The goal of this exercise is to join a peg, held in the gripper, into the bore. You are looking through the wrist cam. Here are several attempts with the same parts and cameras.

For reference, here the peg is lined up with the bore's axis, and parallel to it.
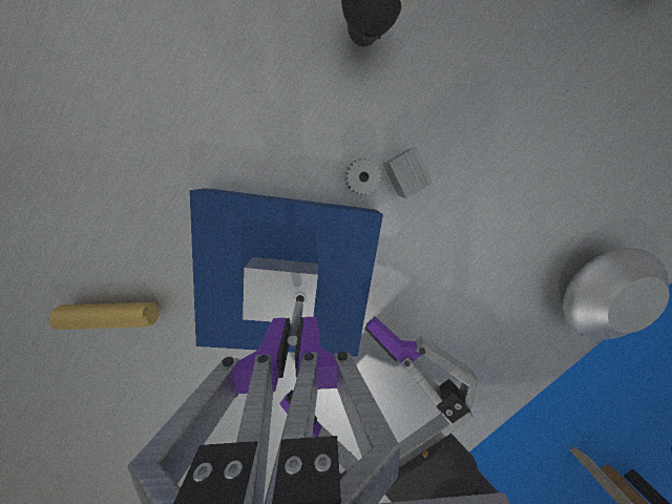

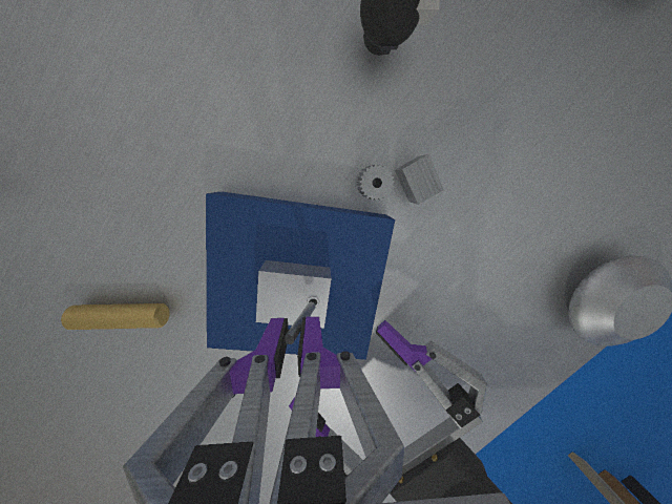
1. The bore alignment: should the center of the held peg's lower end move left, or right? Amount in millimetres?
0.9 mm right
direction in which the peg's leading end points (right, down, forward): [0.21, -0.28, 0.94]

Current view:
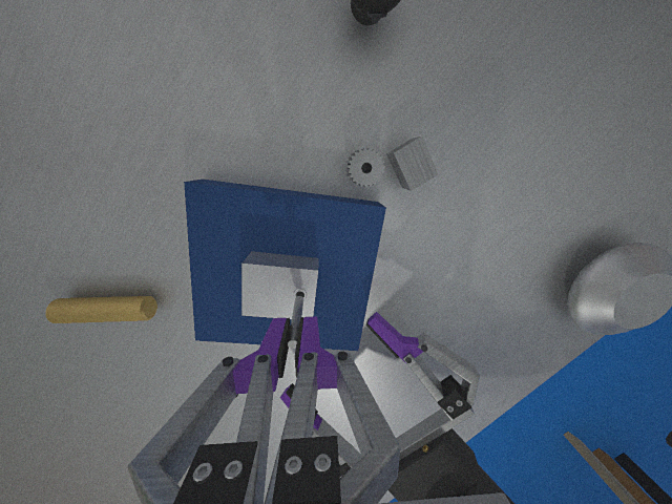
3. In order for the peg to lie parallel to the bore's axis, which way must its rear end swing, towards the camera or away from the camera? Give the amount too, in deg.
7.7° towards
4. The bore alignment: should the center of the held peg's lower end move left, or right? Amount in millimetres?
0.0 mm
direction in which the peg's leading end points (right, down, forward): [-0.05, -0.47, 0.88]

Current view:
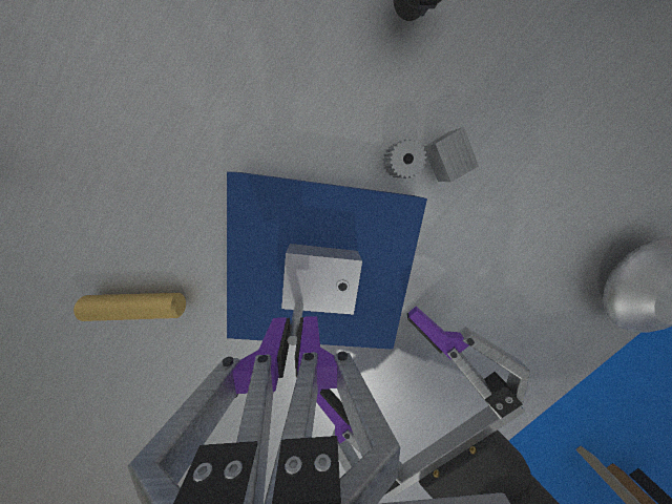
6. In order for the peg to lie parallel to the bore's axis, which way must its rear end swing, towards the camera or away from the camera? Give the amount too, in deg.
0.0°
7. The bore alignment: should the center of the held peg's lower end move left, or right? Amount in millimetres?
29.9 mm right
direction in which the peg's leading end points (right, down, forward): [-0.07, -0.30, 0.95]

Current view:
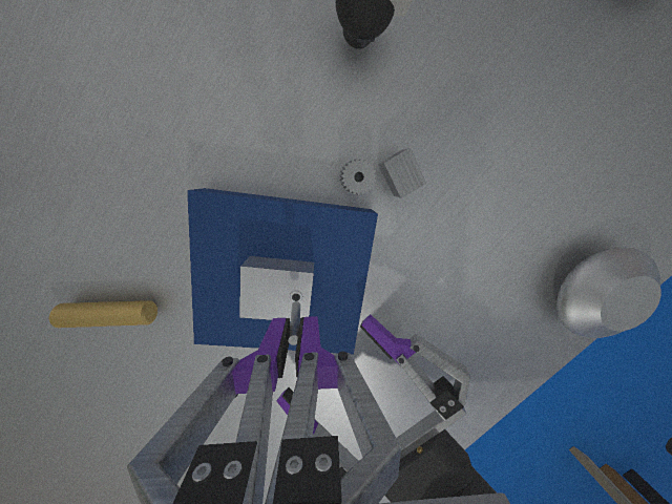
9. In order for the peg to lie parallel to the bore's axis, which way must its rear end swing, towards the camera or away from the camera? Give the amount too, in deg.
1.2° away
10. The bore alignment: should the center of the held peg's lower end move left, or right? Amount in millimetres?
1.2 mm left
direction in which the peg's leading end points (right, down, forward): [-0.13, -0.29, 0.95]
